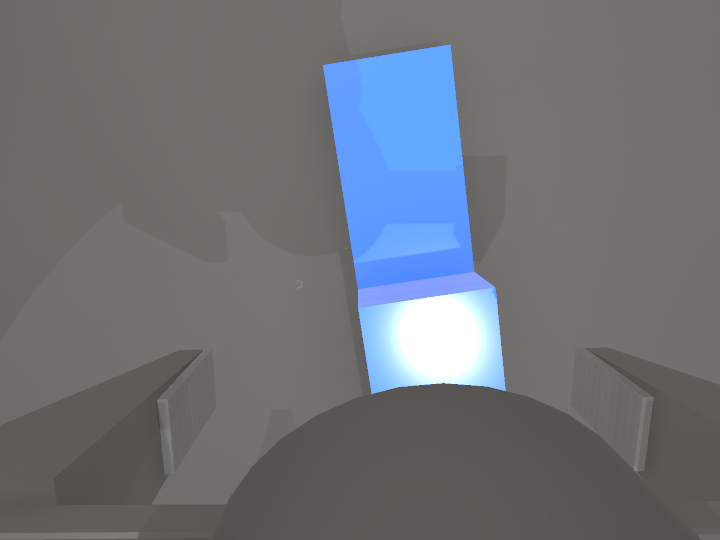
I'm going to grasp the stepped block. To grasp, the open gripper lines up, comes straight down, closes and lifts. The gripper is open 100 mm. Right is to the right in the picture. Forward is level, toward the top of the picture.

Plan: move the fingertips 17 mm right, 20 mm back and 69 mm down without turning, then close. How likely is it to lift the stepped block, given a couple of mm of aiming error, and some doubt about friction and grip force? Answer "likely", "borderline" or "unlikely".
likely

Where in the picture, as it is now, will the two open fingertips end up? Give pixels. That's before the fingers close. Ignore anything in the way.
(305, 354) and (531, 353)

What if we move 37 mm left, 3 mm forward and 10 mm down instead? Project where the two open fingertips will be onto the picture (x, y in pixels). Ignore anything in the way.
(101, 354) and (435, 353)

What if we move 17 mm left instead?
(155, 378) and (513, 376)

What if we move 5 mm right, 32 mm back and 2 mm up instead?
(236, 484) and (581, 482)

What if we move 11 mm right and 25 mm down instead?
(271, 345) and (569, 344)

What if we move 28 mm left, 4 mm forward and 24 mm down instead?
(153, 336) and (456, 334)

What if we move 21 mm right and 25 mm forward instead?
(287, 291) and (658, 290)
